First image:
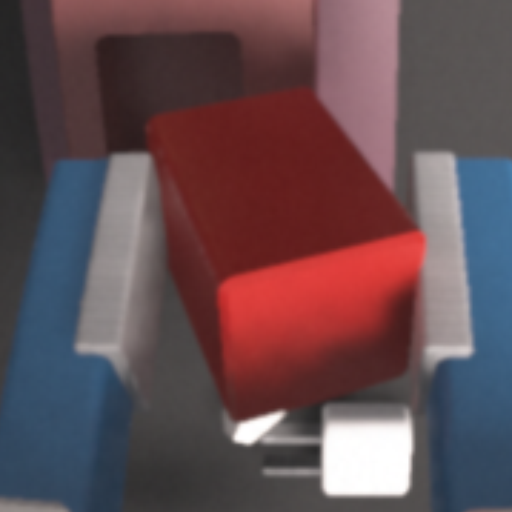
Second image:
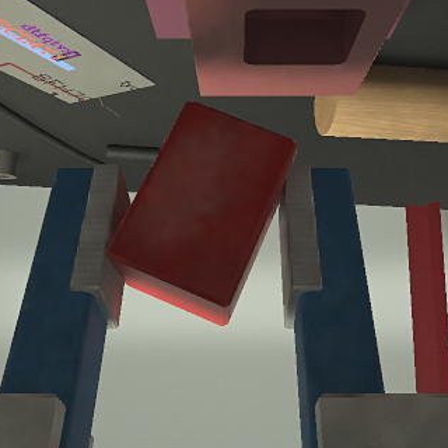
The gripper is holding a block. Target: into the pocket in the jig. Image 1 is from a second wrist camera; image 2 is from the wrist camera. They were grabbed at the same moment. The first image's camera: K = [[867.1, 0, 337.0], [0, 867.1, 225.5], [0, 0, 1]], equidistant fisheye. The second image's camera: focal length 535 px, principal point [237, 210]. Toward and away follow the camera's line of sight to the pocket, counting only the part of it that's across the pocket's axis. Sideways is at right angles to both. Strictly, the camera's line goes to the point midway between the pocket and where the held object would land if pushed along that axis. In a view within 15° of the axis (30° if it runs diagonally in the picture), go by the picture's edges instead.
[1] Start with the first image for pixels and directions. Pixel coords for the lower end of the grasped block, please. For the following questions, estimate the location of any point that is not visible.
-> [233, 170]

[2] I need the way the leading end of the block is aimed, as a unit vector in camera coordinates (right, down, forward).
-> [-0.39, -0.59, 0.71]

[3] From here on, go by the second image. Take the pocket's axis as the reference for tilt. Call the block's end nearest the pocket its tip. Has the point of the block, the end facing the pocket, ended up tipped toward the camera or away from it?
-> Away from it

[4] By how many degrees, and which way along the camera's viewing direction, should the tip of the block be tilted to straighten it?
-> 13° toward the camera

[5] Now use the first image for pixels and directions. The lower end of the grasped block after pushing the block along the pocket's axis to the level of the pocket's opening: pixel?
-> [249, 106]

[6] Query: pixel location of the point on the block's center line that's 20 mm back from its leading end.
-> [276, 247]

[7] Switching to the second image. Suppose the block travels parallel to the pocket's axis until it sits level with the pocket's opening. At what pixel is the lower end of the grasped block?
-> [240, 38]

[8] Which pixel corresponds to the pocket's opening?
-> [299, 39]

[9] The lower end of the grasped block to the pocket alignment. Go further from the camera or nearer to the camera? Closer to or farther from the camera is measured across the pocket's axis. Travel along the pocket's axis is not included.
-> further

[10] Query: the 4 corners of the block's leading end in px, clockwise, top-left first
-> [190, 99], [296, 140], [282, 186], [194, 151]

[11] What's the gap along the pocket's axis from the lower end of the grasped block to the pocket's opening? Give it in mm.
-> 27.9 mm

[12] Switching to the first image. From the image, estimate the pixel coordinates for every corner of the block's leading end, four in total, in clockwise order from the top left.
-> [150, 118], [308, 88], [305, 214], [164, 247]

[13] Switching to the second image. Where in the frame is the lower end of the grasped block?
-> [240, 146]

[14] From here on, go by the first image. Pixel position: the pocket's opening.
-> [171, 103]

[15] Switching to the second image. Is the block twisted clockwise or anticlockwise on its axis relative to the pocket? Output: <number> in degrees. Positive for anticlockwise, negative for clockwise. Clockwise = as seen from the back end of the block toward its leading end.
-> 0

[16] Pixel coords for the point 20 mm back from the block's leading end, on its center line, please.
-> [205, 219]

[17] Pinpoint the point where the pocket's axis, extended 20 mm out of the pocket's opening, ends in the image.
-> [301, 116]

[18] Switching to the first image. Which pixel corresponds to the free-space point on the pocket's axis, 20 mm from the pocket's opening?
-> [150, 145]

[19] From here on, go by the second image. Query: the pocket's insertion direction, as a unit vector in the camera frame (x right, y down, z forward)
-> [0.00, -0.98, 0.18]
